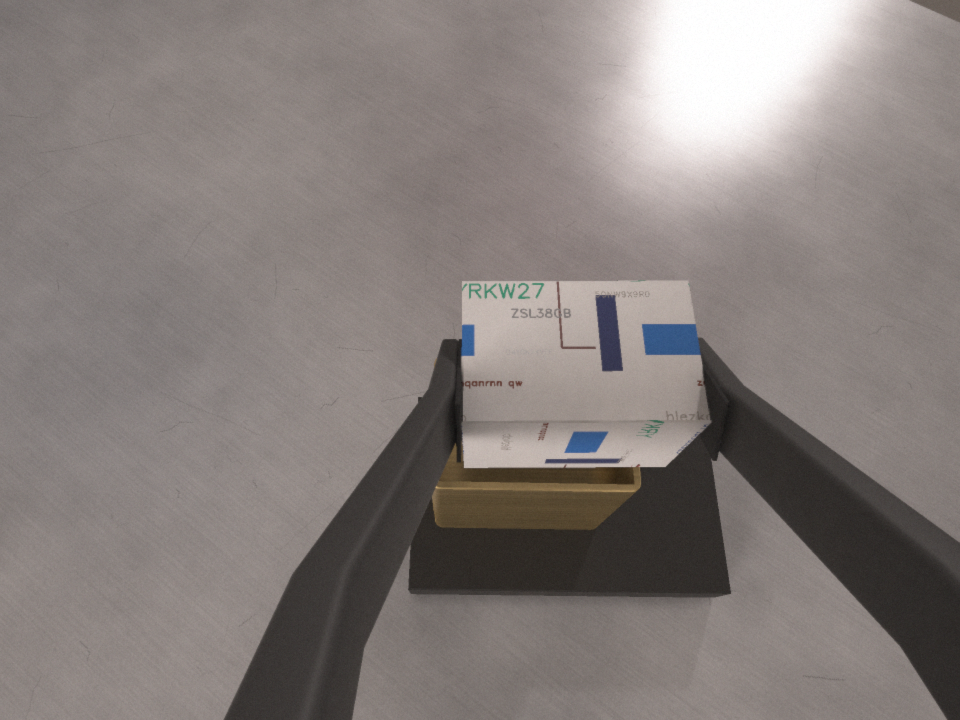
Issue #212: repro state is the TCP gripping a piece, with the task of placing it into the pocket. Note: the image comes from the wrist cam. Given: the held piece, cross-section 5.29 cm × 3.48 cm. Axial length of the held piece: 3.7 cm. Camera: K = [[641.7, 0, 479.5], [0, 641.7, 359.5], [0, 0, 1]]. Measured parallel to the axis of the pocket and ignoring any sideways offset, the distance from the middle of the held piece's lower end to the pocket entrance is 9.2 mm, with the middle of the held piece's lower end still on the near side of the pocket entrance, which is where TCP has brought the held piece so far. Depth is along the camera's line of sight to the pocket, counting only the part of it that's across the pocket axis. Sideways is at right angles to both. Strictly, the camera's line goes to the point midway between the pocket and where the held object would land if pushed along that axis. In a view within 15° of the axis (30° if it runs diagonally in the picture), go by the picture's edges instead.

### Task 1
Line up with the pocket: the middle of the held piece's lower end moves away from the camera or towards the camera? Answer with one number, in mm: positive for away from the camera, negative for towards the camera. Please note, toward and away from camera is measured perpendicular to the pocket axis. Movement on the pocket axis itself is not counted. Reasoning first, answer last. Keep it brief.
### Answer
Bottom at (560, 405), pocket at (534, 420)
Gap along the axis ≈ 9.2 mm
Pushed straight in, it lands at (555, 416)
Its miss has a component of 10.8 px away from the camera
Scale that way ≈ 3.26 px/mm
Offset = 10.8 / 3.26 = 3.3 mm
=> -3.3
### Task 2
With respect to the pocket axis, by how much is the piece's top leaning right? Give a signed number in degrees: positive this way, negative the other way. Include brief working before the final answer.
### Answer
Bottom at (560, 405)
30 mm back along its center line: (576, 360)
If it were straight, that would be at (580, 359)
The difference has a component of 3.4 px left
At about 4.36 px/mm, that's 3.4 / 4.36 = 0.8 mm
Its top leans asin(0.8 / 30) = 2° that way, so its bottom points right
=> -2
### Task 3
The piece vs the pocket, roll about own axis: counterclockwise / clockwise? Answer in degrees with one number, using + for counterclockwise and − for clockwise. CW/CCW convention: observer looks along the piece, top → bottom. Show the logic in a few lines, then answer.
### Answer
Across its bottom, its midline runs from (464, 405) to (656, 405)
Matched to the pocket, that would run from (464, 404) to (657, 406)
So it's rolled about 1° counterclockwise
=> 1
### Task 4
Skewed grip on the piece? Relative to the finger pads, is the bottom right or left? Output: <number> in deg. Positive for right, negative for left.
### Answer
0
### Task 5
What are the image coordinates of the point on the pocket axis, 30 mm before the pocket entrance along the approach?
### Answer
(548, 378)
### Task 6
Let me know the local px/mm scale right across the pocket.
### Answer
3.5
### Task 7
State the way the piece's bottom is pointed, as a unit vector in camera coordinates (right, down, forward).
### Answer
[-0.01, 0.41, 0.91]
